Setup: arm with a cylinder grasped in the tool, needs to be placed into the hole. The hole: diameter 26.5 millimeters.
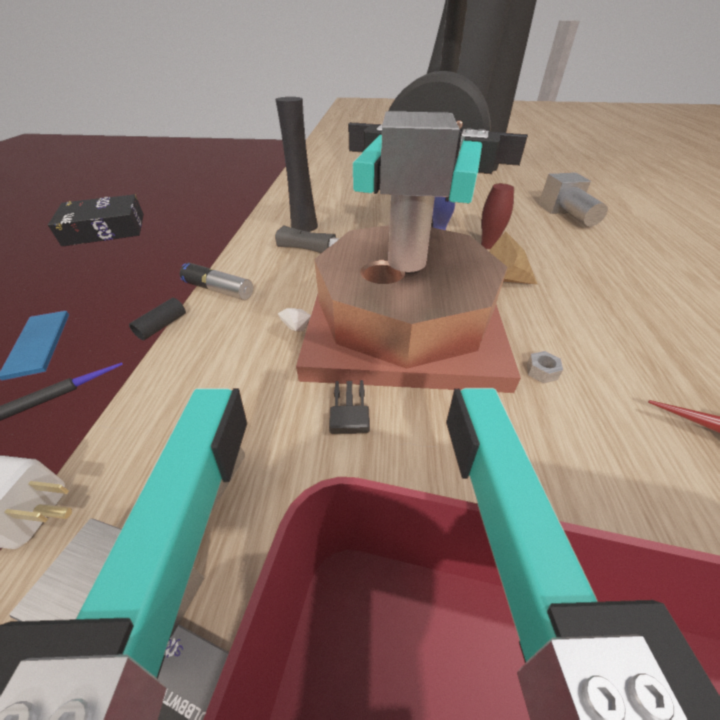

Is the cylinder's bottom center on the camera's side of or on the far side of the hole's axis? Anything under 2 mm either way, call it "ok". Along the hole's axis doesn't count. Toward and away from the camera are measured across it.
Far side
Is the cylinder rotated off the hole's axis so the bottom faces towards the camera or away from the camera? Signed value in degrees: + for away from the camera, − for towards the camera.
0.0
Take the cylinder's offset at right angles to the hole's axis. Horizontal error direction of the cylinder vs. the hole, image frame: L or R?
R
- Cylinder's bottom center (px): [406, 261]
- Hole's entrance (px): [382, 271]
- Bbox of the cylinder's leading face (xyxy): [387, 252, 425, 271]
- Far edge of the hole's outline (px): [383, 262]
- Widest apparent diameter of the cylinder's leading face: 38 px
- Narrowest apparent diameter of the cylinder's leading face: 19 px
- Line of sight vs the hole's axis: 59.1°
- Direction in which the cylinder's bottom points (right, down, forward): [-0.01, 0.73, 0.69]
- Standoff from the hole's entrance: 5.1 mm
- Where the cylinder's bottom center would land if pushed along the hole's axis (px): [406, 268]
